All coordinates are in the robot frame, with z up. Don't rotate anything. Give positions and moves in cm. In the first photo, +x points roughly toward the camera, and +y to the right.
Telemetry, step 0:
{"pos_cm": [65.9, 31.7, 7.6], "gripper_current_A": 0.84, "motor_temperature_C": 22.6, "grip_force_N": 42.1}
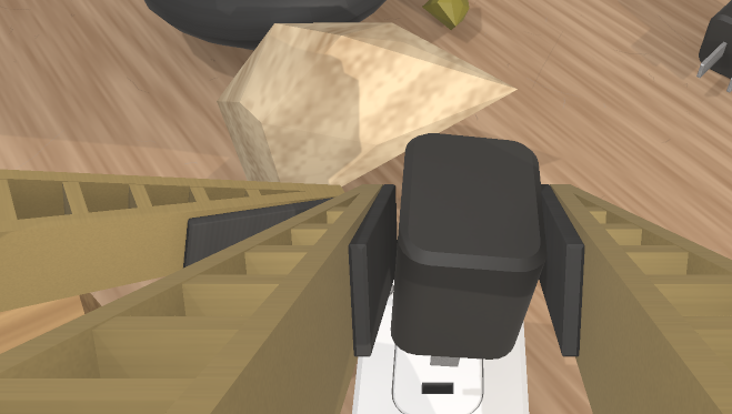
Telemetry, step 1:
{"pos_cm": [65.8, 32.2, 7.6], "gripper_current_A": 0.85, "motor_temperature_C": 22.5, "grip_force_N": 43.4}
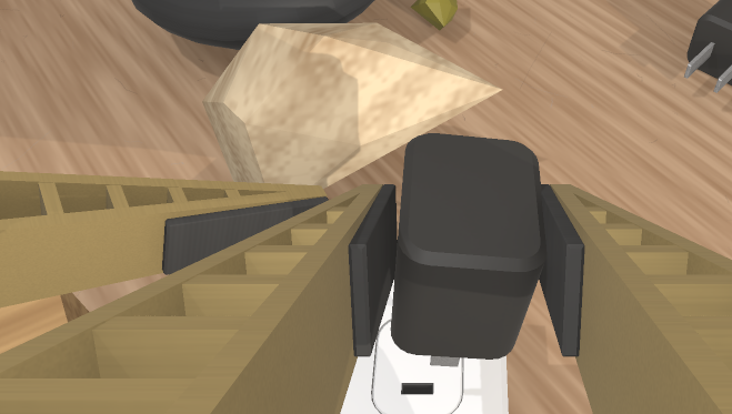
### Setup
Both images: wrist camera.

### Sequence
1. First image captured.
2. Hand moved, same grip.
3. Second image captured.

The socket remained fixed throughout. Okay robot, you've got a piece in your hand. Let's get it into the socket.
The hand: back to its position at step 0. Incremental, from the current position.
[0.1, -0.5, 0.0]
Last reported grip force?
43.4 N
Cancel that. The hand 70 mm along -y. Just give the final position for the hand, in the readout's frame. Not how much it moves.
[65.8, 25.2, 7.6]
